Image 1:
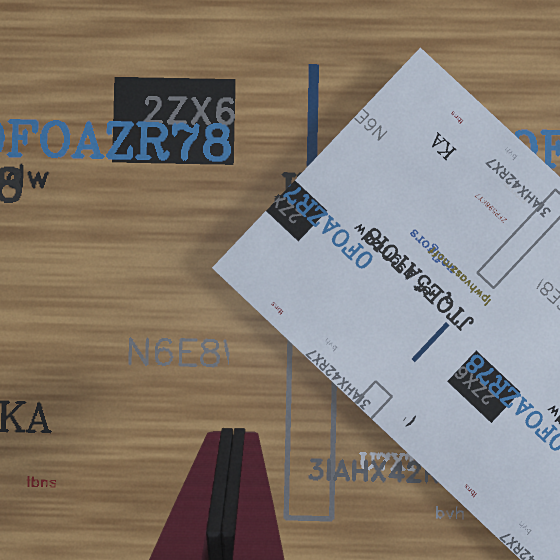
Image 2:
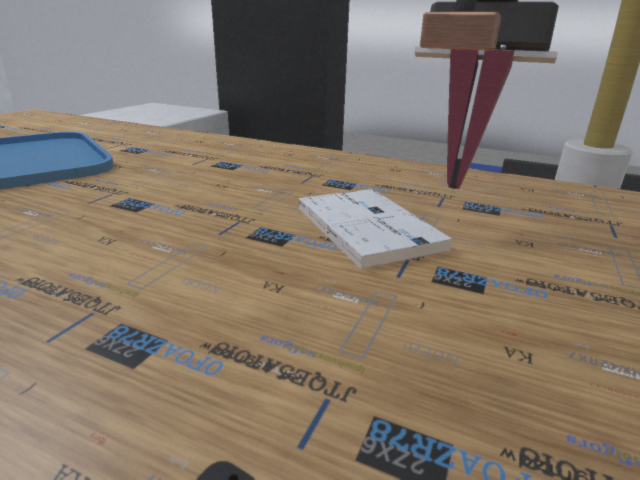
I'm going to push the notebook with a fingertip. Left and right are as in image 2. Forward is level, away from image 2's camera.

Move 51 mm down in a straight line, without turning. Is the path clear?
No
